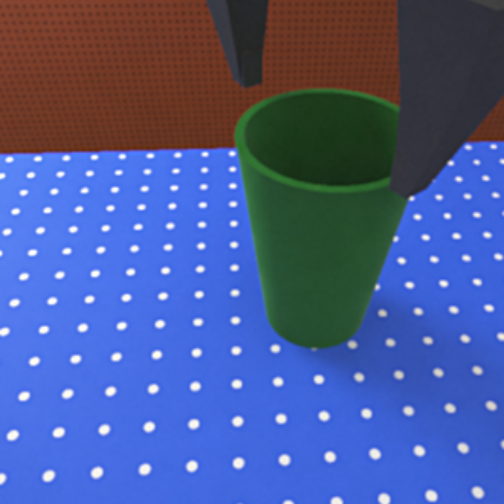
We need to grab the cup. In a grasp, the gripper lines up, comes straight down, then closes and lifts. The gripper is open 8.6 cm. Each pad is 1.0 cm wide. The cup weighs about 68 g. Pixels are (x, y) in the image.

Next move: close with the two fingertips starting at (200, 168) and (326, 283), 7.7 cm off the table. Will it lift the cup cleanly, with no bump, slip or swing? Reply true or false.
false
